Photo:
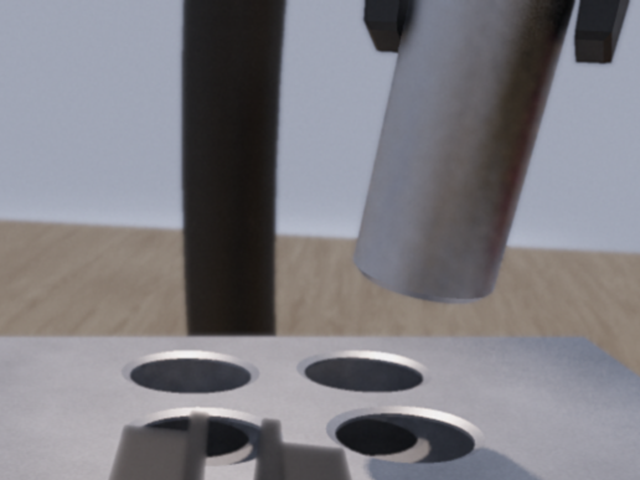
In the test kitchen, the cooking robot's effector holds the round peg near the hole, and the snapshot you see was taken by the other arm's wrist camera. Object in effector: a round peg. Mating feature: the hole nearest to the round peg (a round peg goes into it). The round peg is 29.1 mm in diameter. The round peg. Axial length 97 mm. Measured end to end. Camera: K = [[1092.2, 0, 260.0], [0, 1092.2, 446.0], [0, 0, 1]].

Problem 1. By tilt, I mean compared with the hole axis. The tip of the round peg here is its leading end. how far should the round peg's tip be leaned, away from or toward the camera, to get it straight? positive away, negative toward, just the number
-4°

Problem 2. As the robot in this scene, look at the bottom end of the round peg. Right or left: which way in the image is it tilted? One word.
left

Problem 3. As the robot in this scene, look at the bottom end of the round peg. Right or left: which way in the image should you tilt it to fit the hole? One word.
right

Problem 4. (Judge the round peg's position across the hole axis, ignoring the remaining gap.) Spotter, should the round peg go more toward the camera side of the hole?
Yes
